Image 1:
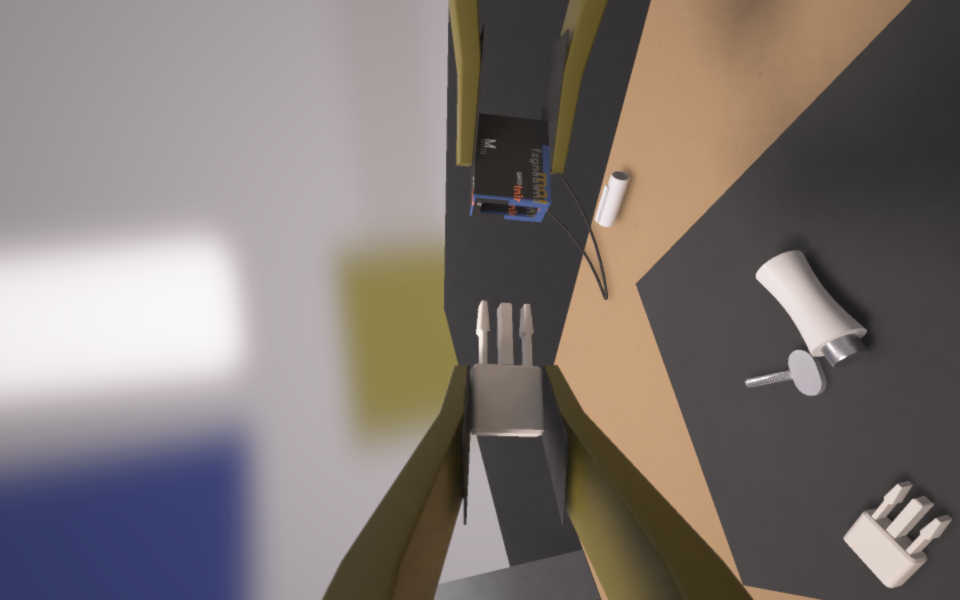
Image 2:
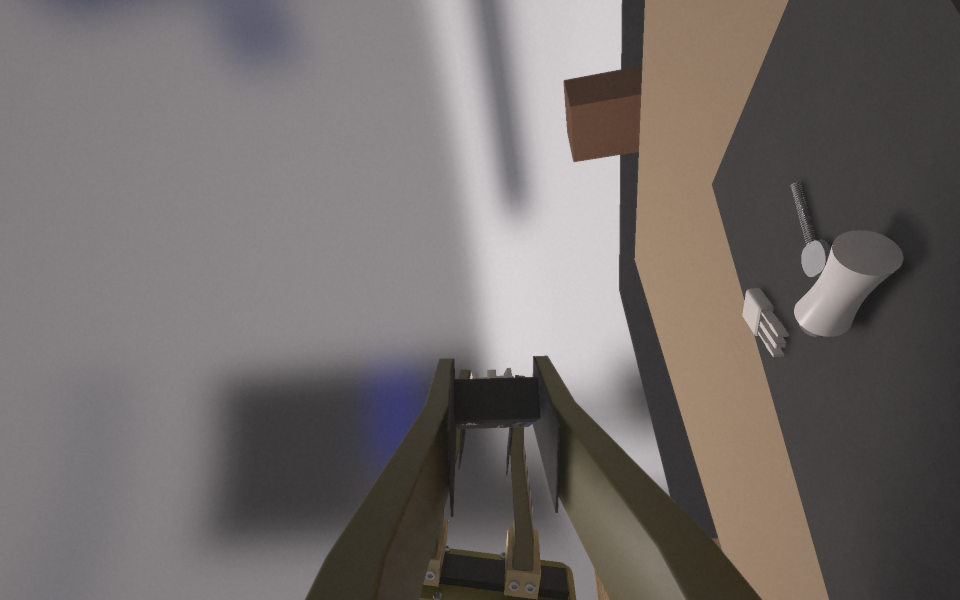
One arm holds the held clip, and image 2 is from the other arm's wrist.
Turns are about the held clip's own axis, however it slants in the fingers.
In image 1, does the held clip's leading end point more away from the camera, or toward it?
away
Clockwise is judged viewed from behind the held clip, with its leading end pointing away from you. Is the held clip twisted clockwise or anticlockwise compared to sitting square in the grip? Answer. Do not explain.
clockwise
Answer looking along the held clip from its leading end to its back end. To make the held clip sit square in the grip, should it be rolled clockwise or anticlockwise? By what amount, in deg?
11.4° clockwise
